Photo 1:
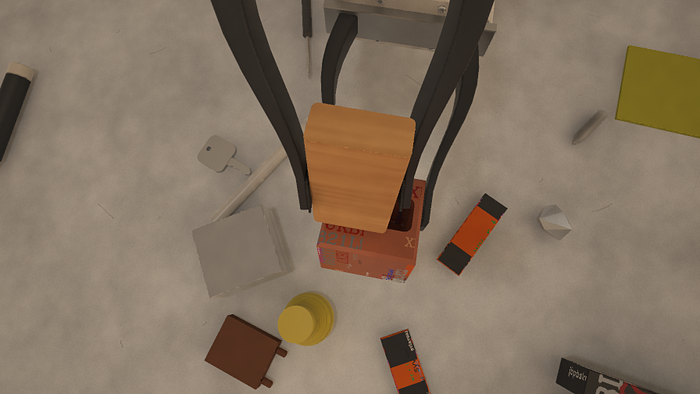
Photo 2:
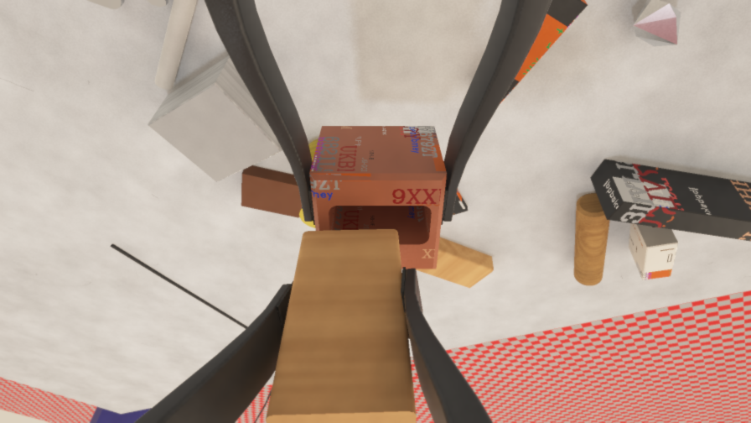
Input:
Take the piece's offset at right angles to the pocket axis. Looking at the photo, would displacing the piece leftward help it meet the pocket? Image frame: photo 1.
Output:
No
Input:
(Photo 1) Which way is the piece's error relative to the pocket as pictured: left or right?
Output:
Left
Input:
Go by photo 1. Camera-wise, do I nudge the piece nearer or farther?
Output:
farther
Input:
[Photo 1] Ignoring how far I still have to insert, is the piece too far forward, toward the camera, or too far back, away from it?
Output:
It's too far forward.
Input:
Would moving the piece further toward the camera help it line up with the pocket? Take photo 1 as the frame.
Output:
No
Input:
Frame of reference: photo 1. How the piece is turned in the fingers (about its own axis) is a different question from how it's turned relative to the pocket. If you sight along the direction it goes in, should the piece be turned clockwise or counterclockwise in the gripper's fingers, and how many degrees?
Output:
Counterclockwise, 11 degrees
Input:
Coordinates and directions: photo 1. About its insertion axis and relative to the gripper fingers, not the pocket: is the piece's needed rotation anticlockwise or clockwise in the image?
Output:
anticlockwise
